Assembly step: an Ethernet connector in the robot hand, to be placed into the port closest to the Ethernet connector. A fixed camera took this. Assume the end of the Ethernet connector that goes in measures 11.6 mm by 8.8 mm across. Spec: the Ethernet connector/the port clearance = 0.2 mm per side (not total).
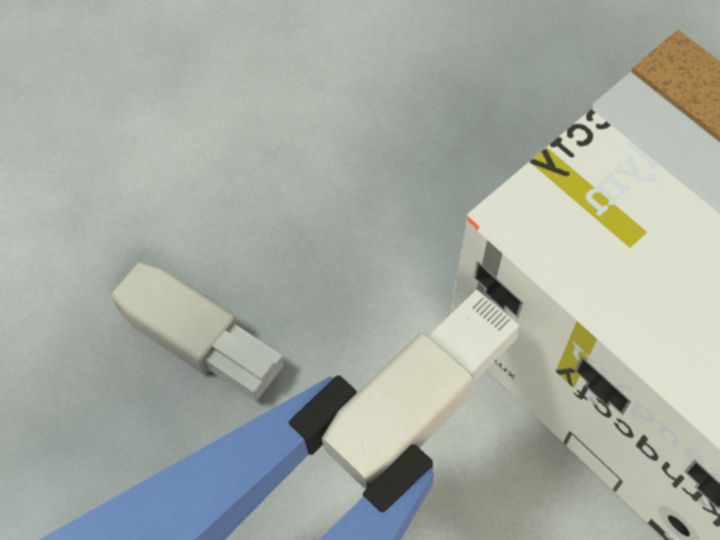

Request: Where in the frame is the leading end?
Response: x=497, y=313
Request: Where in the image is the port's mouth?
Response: x=497, y=289
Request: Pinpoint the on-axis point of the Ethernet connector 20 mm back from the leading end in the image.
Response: x=430, y=379
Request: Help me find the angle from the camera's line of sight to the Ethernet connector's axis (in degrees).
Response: 69.8
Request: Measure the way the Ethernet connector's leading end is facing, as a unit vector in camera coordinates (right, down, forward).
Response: [0.71, -0.65, 0.28]
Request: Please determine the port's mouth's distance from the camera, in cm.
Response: 24.2 cm
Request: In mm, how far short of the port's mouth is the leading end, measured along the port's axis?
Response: 4.2 mm
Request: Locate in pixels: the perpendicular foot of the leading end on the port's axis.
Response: x=483, y=302
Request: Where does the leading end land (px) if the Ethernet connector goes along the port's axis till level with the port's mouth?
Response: x=511, y=300
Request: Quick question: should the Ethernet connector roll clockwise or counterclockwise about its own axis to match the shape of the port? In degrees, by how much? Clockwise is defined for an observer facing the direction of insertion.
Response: 2.5° clockwise
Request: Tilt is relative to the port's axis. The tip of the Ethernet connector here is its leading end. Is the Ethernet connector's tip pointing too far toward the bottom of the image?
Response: No
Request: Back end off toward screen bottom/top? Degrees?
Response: Toward screen bottom, 2.6°
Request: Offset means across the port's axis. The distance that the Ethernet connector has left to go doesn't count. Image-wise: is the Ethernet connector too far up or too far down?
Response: Too far down
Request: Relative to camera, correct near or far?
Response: Far
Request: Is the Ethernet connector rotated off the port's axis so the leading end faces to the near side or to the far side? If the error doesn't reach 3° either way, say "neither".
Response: neither
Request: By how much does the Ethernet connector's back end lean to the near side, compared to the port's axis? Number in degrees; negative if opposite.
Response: -1.1
